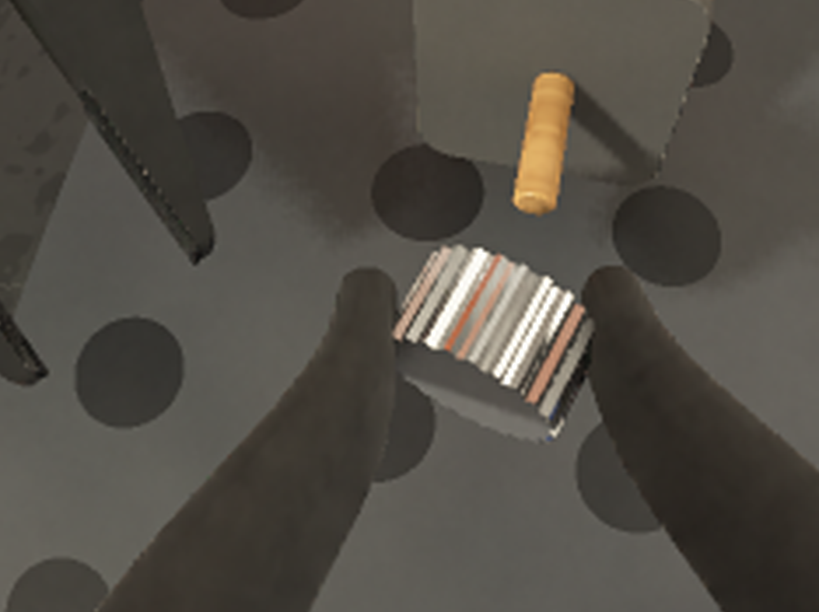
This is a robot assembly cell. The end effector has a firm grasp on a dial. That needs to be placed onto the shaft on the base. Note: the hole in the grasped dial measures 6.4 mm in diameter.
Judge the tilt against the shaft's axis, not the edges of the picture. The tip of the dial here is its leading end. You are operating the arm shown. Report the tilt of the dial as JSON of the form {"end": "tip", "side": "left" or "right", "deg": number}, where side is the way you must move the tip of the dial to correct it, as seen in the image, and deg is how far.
{"end": "tip", "side": "left", "deg": 17.2}
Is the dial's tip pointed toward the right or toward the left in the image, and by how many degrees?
Toward the right, 17.2°
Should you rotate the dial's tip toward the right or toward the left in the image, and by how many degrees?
Toward the left, 17.2°
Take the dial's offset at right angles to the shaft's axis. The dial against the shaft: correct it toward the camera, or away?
away
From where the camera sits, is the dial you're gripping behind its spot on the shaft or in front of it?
In front
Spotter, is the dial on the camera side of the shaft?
Yes
